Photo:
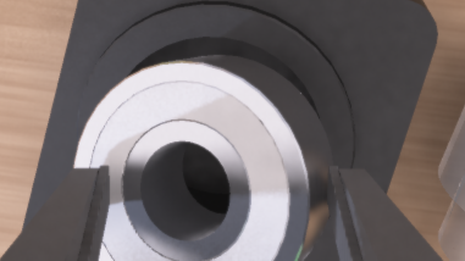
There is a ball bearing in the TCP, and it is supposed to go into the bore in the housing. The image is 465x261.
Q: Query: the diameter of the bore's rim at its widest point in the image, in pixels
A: 217 px
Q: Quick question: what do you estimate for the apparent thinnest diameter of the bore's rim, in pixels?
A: 201 px
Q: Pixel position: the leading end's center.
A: (222, 169)
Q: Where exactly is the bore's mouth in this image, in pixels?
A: (213, 140)
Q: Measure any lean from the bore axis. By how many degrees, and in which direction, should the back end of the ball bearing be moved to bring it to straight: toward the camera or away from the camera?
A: 12.7°, away from the camera
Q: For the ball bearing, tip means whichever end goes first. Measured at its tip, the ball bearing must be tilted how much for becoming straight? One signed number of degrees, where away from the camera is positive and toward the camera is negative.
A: -12.7°
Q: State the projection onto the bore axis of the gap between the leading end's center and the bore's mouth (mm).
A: 8.1 mm
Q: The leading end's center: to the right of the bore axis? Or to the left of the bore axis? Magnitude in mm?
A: Right, 2.4 mm
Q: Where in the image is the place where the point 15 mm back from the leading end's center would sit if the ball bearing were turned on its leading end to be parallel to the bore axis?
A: (215, 214)
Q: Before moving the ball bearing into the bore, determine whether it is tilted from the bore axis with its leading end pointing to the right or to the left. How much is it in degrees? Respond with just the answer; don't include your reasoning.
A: Right, 17.6 degrees
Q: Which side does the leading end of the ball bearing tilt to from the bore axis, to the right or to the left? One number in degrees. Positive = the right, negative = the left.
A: 17.6
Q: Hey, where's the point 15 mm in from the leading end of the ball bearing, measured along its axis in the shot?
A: (190, 187)
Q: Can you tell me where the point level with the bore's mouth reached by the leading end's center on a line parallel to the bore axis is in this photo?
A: (225, 148)
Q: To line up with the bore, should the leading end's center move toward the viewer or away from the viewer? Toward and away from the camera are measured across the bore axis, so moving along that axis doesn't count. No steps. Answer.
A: Toward
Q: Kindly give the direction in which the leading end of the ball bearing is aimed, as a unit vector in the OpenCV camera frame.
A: [0.35, 0.10, 0.93]
